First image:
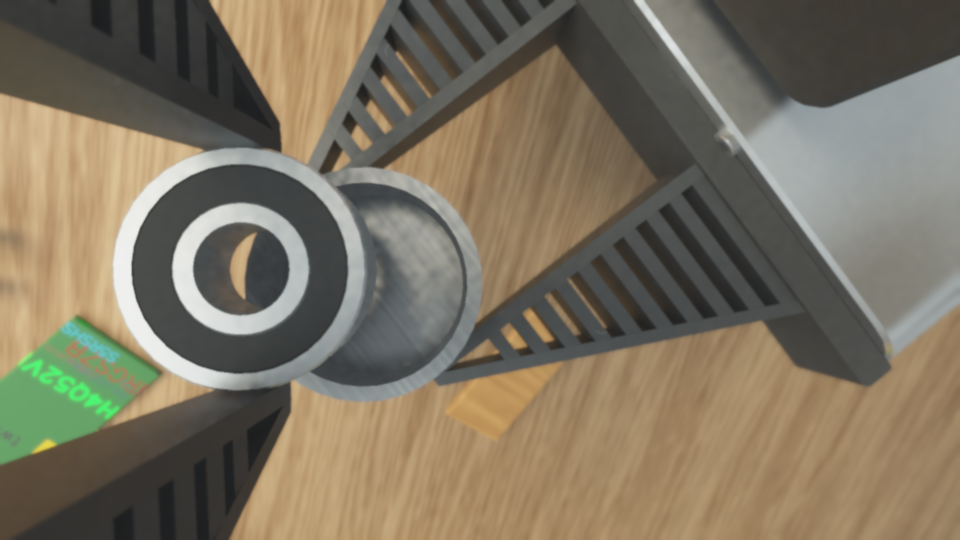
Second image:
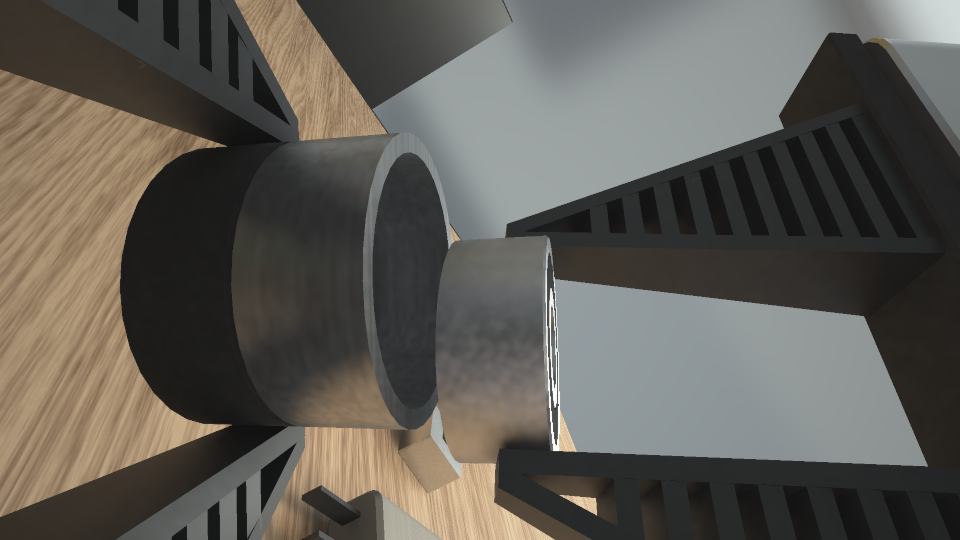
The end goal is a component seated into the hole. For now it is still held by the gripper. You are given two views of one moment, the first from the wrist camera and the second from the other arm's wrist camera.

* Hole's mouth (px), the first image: (365, 284)
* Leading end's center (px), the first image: (271, 269)
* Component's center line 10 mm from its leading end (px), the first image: (246, 268)
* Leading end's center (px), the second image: (463, 348)
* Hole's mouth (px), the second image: (420, 280)
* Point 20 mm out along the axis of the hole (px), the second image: (597, 275)
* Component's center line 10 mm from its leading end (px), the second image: (541, 346)
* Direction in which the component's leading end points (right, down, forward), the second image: [-0.98, 0.04, 0.18]
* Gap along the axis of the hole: 3.0 mm
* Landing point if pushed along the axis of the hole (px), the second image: (441, 348)
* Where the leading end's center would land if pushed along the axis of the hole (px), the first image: (277, 269)
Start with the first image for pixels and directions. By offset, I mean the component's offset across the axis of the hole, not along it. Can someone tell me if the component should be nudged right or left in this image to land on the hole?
It should be nudged right.
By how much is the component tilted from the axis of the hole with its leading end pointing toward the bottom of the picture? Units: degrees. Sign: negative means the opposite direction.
-1
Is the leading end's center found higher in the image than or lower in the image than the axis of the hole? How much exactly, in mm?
Higher, 2.0 mm
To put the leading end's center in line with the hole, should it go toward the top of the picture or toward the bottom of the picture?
Down
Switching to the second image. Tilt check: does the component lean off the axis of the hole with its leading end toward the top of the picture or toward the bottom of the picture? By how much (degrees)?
Down, 1 deg
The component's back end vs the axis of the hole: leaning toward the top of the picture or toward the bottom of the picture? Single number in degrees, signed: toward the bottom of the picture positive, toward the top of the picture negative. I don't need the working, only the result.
-1
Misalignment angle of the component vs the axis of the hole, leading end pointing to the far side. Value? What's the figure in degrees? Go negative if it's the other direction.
0
